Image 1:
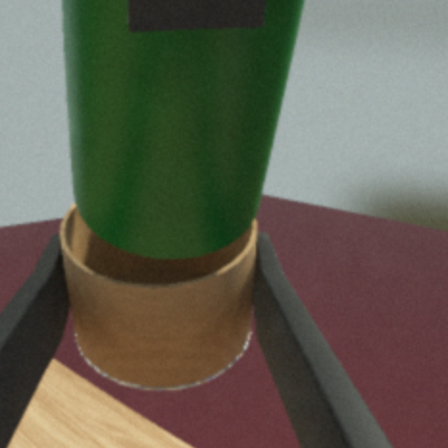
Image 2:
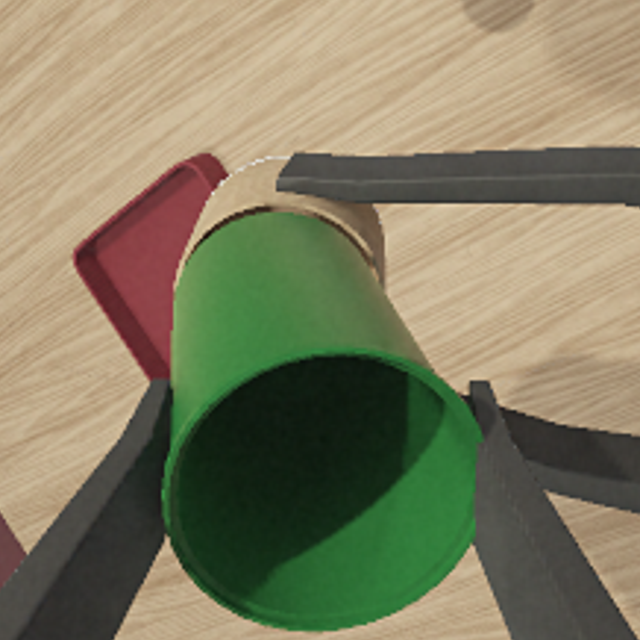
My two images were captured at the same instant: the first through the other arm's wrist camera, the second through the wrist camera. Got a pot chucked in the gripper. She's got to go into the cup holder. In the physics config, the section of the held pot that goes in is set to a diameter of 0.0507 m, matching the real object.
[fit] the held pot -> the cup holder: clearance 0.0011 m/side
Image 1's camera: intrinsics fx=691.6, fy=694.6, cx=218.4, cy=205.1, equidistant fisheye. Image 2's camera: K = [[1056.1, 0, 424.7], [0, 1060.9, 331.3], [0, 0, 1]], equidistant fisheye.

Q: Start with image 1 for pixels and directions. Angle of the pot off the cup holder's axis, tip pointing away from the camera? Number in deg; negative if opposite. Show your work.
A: If it were straight, the pot would be seen about 58° from end-on
It's seen about 47° from end-on
Its tail end leans 58 - 47 = 11° closer to the camera, so its tip points farther from the camera
Answer: 11

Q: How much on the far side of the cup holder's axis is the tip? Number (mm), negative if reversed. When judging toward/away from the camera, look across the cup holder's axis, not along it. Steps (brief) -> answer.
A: Image 1: tip at [167, 188], cup holder at [158, 224]
Image 2: tip at [275, 310], cup holder at [279, 301]
Let g be the gap along the axis, d the offset away from image 1's camera, and s the offset to the right in image 1
s ≈ 2.8 mm
In image 1 it looks 9.4 mm out along the axis: 0.82 g + 0.57 d = 9.4
In image 2 it looks -0.6 mm across the axis (right is positive): -0.99 d - 0.15 s = -0.6
Solving: g = 11.3 mm, d = 0.2 mm
Answer: 0.2

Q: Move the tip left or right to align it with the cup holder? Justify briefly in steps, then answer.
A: Tip at [167, 188], cup holder at [158, 224]
Gap along the axis ≈ 11.3 mm
Pushed straight in, it lands at [168, 223]
Its miss has a component of 9.9 px right
Scale that way ≈ 3.57 px/mm
Offset = 9.9 / 3.57 = 2.8 mm
Answer: Left

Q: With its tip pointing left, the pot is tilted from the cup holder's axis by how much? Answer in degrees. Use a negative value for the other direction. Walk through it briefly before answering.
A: Tip at [167, 188]
30 mm back along its center line: [174, 97]
If it were straight, that would be at [164, 86]
The difference has a component of 9.0 px right
At about 4.06 px/mm, that's 9.0 / 4.06 = 2.2 mm
Its tail end leans asin(2.2 / 30) = 4° that way, so its tip points left
Answer: 4

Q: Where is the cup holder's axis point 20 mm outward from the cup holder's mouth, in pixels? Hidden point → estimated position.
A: [155, 161]

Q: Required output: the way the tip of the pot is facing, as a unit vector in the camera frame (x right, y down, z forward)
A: [-0.10, 0.72, 0.69]

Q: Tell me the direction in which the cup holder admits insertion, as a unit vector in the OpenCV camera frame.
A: [-0.02, 0.83, 0.55]

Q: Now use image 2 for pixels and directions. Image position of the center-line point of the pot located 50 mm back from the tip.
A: [300, 399]

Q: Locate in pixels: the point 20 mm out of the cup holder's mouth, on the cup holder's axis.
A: [272, 336]

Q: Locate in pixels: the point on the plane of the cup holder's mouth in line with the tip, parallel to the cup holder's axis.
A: [279, 292]

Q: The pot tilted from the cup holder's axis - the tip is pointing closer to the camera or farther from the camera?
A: Farther
